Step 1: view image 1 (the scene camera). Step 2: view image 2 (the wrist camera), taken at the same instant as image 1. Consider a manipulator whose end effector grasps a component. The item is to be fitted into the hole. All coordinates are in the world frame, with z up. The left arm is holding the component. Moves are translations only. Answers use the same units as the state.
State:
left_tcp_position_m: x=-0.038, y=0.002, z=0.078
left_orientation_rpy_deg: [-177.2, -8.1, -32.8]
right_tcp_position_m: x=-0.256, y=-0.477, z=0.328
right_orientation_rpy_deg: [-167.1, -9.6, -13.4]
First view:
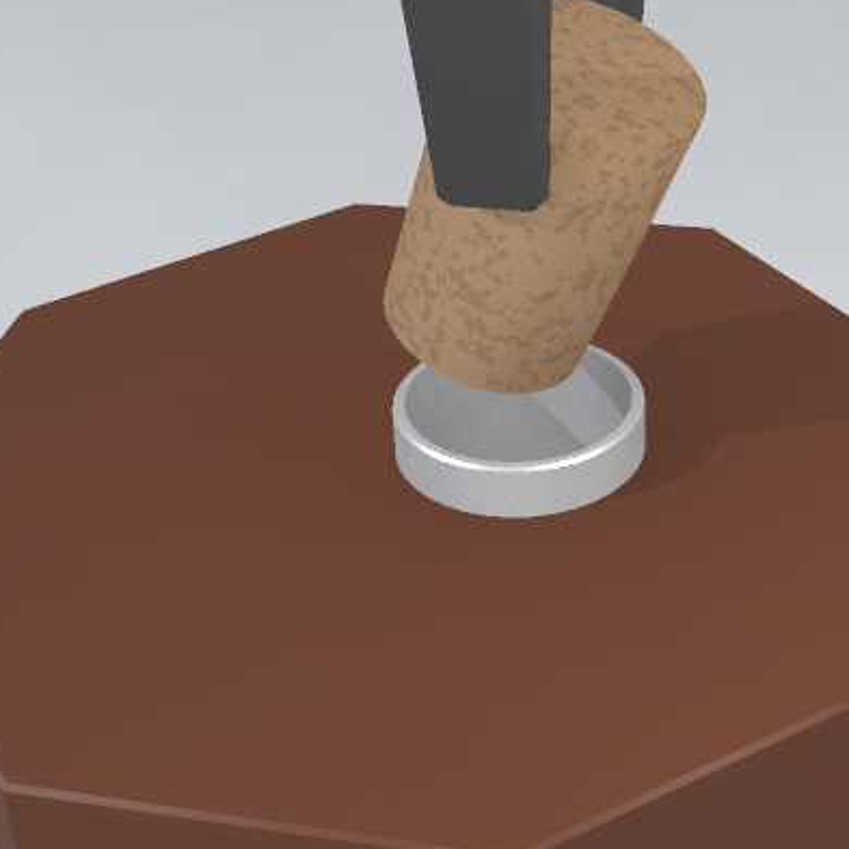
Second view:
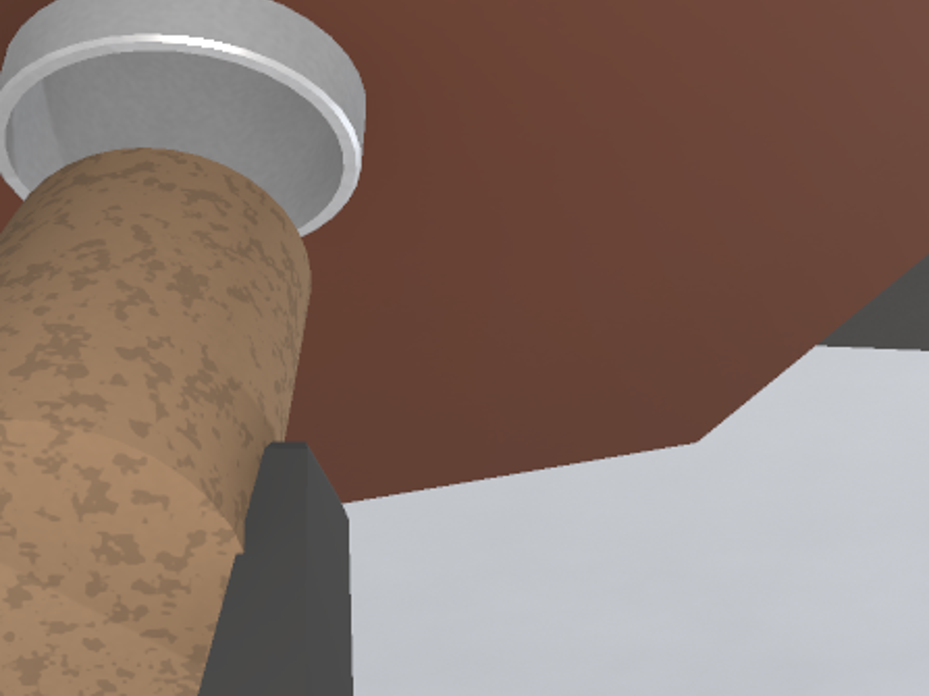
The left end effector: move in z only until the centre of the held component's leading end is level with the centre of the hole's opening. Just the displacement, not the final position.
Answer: x=0.000, y=0.000, z=-0.009
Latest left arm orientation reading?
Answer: [-177.2, -8.1, -32.8]
